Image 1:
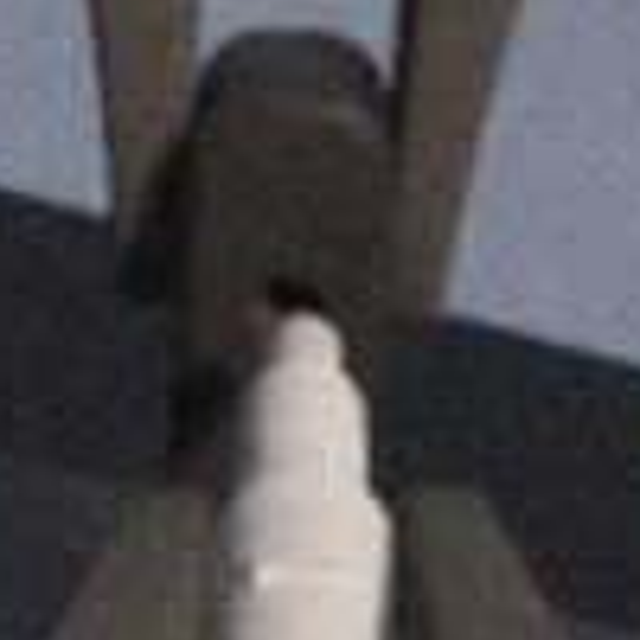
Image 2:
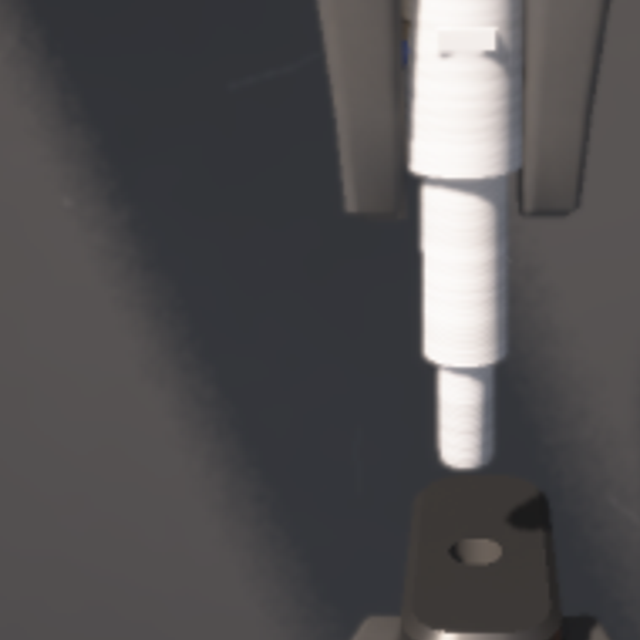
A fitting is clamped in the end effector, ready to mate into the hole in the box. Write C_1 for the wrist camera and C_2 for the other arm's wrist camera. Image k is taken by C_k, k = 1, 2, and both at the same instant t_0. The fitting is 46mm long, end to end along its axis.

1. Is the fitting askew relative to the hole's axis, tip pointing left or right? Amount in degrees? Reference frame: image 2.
0°
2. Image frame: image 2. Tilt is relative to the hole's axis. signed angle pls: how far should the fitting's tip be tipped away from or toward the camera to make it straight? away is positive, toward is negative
-3°
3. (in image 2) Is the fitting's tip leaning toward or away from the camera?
It's leaning away from the camera.
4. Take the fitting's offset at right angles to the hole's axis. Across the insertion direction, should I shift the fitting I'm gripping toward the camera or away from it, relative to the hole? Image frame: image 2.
I should shift it away from the camera.
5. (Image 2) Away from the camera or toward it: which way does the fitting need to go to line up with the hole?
away
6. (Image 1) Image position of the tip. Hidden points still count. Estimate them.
(300, 351)
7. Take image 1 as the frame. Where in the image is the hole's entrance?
(288, 310)
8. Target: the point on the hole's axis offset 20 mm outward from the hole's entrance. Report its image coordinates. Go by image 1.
(285, 451)
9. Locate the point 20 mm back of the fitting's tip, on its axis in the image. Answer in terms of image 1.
(301, 495)
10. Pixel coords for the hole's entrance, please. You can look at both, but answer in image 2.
(475, 551)
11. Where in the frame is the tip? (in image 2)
(467, 456)
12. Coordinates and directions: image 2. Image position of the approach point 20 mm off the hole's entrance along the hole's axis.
(475, 351)
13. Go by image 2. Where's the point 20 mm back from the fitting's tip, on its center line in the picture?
(465, 243)
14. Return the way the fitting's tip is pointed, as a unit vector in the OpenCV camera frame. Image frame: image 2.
[0.00, 0.93, 0.37]
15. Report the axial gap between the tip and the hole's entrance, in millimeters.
10.8
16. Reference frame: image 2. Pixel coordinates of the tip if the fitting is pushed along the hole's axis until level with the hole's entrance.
(467, 563)
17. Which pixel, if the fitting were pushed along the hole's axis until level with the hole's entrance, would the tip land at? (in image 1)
(301, 281)
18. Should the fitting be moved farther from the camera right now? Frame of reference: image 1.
Yes
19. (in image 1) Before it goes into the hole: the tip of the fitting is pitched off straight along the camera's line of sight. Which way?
Away from the lens
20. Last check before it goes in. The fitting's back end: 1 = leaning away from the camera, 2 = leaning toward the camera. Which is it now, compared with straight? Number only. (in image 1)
2
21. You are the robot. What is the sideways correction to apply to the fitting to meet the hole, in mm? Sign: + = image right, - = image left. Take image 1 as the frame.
-0.9 mm
